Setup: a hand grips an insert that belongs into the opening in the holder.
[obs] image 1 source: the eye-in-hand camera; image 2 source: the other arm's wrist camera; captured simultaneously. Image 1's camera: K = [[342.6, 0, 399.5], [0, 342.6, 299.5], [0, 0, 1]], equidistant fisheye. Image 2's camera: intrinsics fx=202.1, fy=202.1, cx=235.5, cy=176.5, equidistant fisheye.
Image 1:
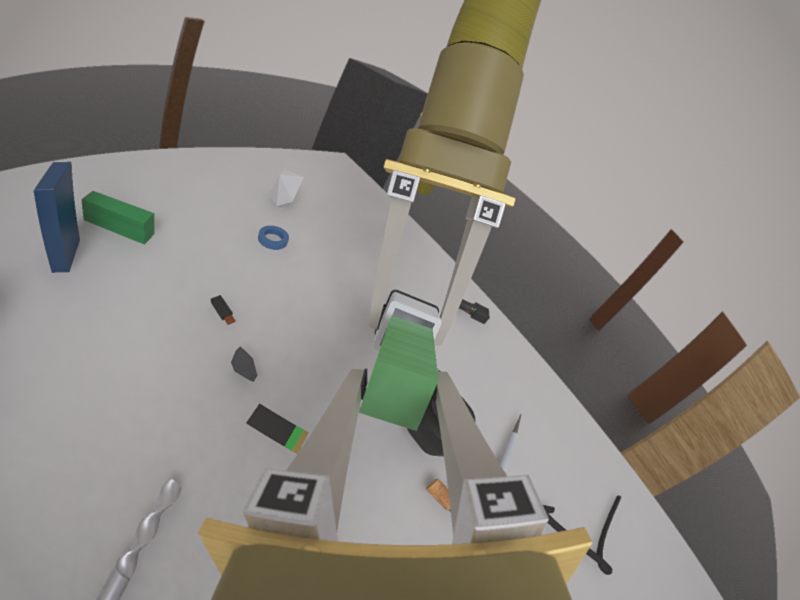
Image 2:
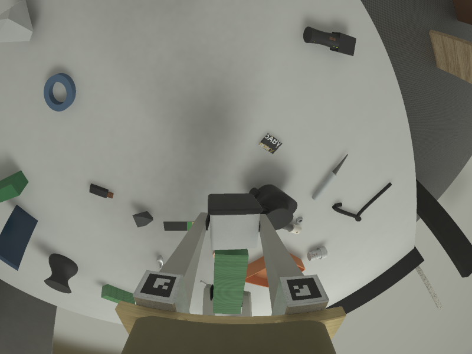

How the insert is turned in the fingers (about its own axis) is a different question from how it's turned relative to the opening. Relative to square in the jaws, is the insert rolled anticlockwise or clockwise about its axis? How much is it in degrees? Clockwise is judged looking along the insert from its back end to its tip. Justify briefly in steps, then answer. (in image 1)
Across its tip, its midline runs from (384, 334) to (425, 348)
Square in the fingers, that would run from (383, 340) to (426, 342)
So it's rolled about 17° clockwise
So: Clockwise, 17°

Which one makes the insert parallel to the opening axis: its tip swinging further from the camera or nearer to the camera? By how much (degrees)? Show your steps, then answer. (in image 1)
If it were straight, the insert would be seen about 20° from end-on
It's seen about 19° from end-on
Its back end leans 20 - 19 = 1° nearer to the camera, so its tip points further from the camera
So: Nearer, 1°

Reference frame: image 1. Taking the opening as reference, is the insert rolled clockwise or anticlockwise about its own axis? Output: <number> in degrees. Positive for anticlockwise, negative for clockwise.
4
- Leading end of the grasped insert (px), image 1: (405, 341)
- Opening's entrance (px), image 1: (407, 334)
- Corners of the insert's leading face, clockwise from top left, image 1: (391, 315), (432, 329), (418, 367), (378, 353)
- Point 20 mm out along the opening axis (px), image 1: (407, 344)
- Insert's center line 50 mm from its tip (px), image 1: (400, 372)
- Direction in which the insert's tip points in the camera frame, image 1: [0.06, -0.20, 0.98]
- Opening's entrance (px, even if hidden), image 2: (232, 237)
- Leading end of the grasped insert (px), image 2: (231, 246)
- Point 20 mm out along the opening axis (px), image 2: (231, 256)
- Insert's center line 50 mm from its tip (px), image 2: (227, 286)
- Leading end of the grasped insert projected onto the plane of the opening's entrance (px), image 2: (231, 236)
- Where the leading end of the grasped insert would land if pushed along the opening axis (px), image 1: (405, 336)

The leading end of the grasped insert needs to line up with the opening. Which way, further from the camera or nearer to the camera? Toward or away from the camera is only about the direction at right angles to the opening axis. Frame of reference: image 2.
Nearer

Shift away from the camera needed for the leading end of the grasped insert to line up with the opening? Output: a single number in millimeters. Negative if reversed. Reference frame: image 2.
-1.9
